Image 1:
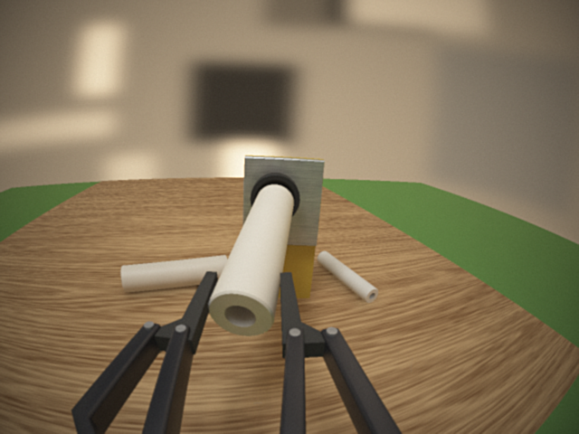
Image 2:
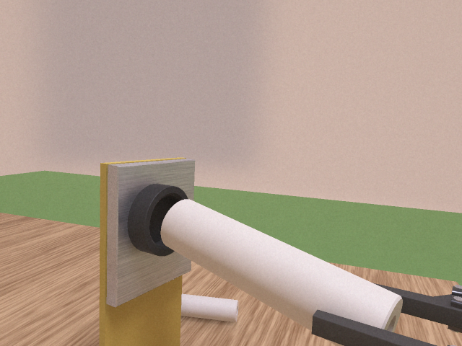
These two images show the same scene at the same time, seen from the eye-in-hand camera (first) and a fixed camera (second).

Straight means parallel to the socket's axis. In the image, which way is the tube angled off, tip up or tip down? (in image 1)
Tip up
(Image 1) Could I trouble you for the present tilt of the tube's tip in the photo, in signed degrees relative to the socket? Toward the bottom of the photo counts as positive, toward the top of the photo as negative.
-10°
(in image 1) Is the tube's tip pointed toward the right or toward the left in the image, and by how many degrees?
Toward the right, 7°
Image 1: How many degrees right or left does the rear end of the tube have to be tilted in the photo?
7° right.
